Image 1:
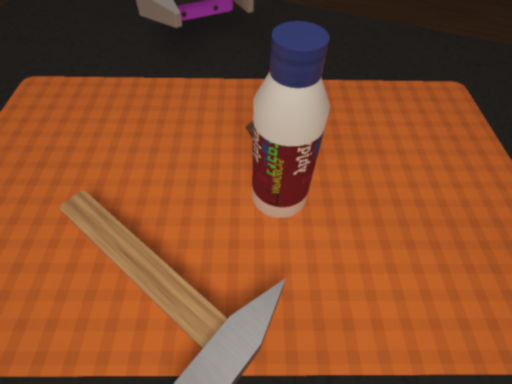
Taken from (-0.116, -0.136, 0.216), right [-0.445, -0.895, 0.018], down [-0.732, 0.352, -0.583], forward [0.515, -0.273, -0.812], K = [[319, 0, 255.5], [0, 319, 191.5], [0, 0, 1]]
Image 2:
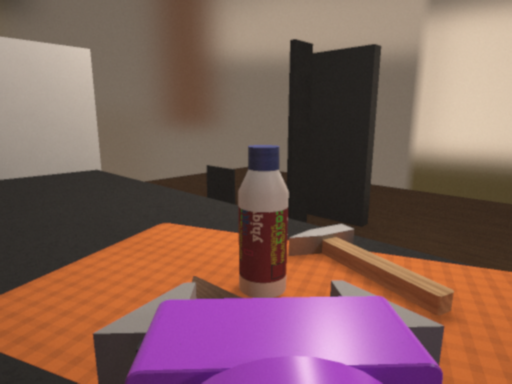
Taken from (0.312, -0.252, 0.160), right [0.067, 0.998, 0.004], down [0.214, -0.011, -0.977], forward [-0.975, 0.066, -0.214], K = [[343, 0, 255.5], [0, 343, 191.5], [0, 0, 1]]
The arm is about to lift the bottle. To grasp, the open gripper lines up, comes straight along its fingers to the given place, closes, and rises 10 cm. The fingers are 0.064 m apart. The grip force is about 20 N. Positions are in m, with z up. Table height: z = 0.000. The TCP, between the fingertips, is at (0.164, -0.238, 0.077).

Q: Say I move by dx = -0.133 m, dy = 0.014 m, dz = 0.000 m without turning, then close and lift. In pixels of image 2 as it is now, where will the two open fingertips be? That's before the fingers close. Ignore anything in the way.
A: (228, 215) and (303, 214)

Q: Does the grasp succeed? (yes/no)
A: no
